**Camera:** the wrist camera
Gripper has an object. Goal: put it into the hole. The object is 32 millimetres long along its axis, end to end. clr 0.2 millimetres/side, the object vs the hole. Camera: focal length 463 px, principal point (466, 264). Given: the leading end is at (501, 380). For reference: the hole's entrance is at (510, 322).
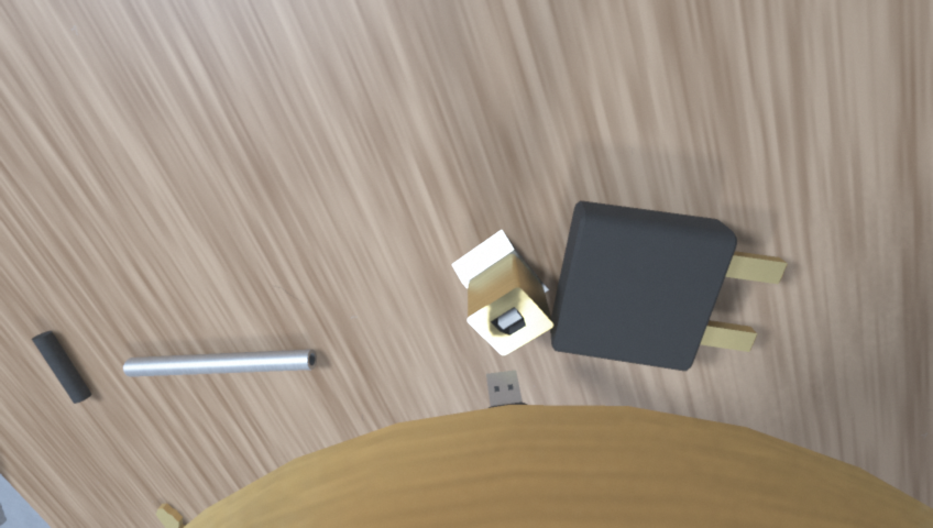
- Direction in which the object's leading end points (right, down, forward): [-0.06, -0.57, 0.82]
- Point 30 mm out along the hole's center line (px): (520, 407)
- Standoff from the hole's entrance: 11.1 mm
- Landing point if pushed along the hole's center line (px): (499, 352)
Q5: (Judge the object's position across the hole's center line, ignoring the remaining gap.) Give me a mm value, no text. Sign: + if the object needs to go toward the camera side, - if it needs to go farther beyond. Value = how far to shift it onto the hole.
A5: 10.5
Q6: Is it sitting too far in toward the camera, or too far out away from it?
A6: Too far out away from it
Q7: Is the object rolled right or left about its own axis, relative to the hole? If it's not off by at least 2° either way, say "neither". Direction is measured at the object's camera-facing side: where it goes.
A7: Right
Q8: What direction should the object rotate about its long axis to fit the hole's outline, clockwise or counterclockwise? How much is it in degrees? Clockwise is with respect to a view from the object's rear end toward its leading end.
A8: Counterclockwise, 32°
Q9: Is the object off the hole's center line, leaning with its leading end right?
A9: No
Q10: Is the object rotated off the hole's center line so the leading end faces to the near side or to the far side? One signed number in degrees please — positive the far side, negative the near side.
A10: -4
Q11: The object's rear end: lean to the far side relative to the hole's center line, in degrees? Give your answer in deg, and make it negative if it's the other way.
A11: 4
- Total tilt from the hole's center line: 5°
